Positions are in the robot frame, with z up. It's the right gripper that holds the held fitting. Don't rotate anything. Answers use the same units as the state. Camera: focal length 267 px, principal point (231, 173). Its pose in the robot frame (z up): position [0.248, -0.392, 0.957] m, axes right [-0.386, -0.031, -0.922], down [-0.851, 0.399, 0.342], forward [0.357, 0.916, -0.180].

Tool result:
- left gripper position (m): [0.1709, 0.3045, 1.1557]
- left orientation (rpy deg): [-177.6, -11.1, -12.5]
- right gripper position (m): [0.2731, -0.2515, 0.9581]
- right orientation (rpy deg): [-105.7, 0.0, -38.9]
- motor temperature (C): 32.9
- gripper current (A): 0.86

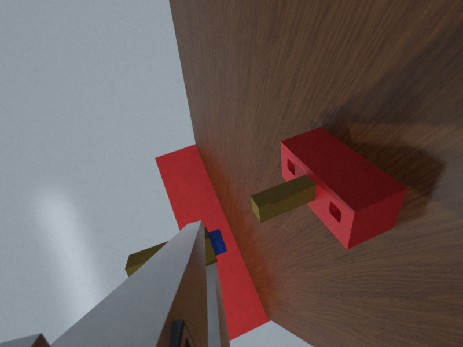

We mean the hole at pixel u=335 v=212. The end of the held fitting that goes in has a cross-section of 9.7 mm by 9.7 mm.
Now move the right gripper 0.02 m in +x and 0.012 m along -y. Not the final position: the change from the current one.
[0.0200, -0.0120, 0.0000]
